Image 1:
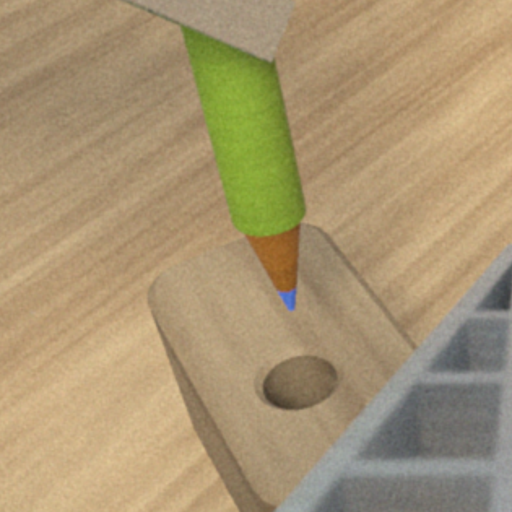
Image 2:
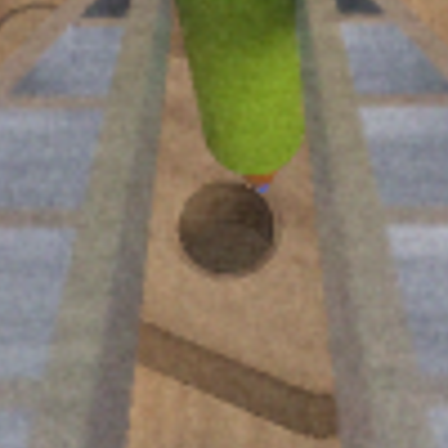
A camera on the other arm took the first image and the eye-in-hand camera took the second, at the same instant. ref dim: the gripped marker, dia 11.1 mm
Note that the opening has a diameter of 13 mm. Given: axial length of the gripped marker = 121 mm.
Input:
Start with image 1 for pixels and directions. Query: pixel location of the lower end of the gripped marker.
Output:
[291, 308]

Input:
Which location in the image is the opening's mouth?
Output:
[298, 377]

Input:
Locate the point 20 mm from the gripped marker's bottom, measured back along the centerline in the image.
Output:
[267, 206]

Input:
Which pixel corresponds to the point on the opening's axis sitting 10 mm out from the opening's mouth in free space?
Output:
[288, 336]

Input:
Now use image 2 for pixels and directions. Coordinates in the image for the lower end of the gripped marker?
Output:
[261, 188]

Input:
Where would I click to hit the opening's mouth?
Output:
[225, 223]

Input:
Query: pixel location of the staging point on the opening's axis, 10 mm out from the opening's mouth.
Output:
[222, 200]

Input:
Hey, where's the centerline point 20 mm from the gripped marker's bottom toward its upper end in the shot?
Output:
[253, 123]

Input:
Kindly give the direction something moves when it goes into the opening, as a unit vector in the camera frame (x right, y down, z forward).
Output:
[0.04, 0.43, 0.90]

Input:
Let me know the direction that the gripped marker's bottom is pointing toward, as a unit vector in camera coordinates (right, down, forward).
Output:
[0.07, 0.47, 0.88]

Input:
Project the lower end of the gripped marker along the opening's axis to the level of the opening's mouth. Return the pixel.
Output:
[264, 237]

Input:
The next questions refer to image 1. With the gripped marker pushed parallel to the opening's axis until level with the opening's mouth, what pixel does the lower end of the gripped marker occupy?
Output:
[313, 395]

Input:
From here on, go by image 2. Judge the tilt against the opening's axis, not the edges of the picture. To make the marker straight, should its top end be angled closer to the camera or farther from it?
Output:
It should be angled closer to the camera.

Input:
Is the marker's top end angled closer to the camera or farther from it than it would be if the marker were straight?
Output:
It's angled farther from the camera.

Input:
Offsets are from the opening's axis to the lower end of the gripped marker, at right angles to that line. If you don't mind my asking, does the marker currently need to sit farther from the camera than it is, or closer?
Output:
farther

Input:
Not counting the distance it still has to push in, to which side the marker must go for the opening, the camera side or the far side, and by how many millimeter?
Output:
To the far side, 2.4 mm.
